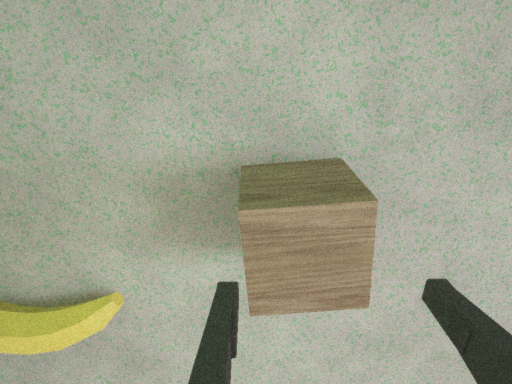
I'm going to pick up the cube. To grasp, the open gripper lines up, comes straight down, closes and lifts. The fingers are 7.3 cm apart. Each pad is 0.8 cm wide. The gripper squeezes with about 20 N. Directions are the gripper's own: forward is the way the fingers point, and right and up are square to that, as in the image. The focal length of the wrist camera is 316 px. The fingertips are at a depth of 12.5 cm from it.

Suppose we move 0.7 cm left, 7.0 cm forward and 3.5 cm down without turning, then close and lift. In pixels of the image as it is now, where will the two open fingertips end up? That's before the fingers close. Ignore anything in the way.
(233, 258) and (347, 257)

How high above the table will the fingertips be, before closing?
1.0 cm

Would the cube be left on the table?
No.
